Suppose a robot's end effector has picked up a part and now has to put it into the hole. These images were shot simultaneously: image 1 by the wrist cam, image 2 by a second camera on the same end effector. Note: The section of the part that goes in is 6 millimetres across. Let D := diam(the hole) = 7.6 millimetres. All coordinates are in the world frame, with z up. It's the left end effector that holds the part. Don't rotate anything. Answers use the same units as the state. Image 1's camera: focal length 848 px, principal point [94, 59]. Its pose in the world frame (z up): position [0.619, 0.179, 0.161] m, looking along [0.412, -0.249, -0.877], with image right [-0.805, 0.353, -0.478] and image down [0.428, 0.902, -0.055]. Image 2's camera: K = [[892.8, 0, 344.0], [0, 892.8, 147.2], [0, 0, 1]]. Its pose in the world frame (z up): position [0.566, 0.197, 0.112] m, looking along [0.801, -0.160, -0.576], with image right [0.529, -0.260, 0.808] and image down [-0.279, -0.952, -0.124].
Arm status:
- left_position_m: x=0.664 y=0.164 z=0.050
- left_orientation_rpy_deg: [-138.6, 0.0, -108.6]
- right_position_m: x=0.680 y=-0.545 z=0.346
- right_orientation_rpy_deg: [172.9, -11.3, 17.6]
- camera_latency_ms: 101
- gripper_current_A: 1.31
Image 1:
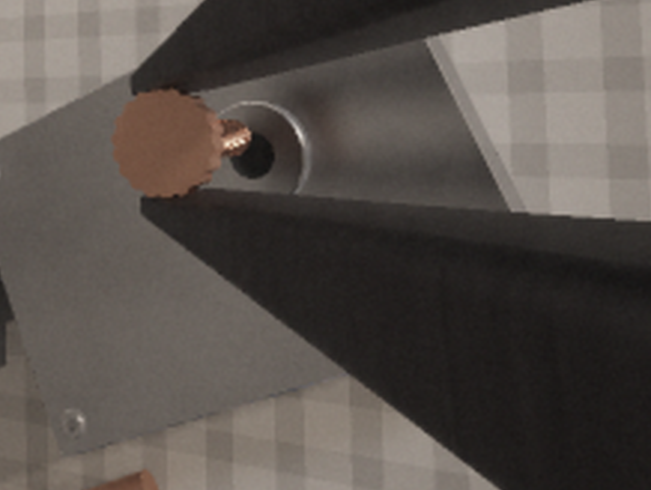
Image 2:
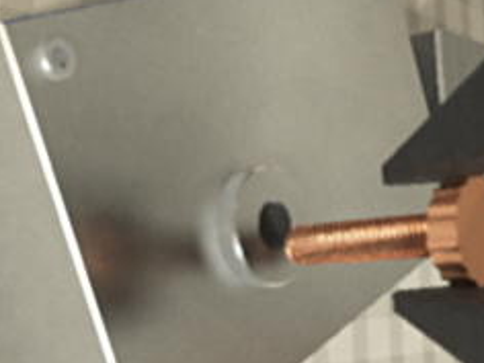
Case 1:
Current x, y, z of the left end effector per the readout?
x=0.664 y=0.164 z=0.050
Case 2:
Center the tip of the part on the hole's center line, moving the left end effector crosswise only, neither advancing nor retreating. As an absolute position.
x=0.663 y=0.168 z=0.050
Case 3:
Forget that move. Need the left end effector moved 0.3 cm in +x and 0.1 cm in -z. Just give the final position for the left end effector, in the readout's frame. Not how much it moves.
x=0.667 y=0.164 z=0.049
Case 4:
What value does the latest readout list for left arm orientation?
[-138.6, 0.0, -108.6]
